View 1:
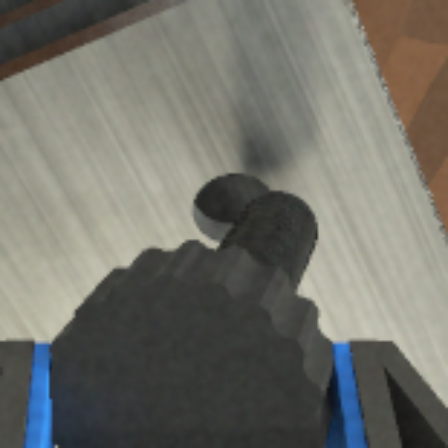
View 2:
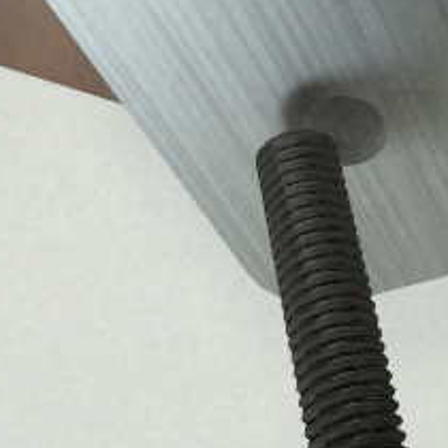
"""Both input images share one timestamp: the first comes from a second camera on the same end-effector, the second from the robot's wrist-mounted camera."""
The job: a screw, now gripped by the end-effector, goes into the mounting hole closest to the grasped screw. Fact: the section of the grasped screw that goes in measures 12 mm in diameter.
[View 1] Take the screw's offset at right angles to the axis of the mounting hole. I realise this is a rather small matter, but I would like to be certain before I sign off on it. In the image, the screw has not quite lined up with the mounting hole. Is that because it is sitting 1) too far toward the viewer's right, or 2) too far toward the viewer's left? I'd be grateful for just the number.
1
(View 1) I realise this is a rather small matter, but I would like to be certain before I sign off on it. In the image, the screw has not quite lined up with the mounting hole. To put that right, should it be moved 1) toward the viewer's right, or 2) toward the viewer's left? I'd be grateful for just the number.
2
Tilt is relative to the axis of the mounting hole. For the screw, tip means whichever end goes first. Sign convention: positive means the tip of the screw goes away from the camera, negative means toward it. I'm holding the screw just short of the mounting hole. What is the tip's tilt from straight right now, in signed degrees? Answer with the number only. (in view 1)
18
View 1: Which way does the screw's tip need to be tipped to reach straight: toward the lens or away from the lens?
Toward the lens, by 18°.
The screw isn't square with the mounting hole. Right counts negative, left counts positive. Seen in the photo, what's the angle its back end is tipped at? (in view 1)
12°
